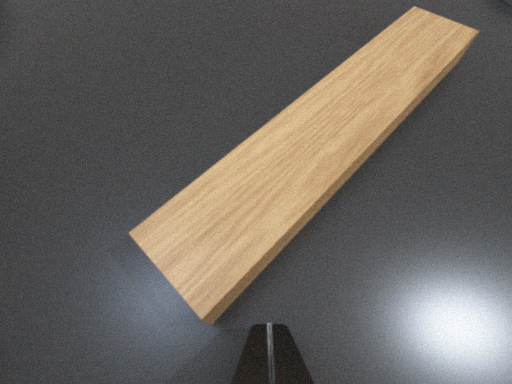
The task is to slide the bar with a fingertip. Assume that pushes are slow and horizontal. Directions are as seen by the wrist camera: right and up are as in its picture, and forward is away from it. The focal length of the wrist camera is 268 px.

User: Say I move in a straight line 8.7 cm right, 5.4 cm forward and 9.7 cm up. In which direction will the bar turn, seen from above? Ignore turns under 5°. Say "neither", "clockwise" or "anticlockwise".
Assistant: neither

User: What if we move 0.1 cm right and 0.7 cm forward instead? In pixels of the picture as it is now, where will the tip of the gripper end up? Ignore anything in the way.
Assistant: (270, 320)

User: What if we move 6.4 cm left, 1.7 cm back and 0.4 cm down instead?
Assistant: (31, 375)

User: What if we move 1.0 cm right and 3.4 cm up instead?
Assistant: (299, 227)
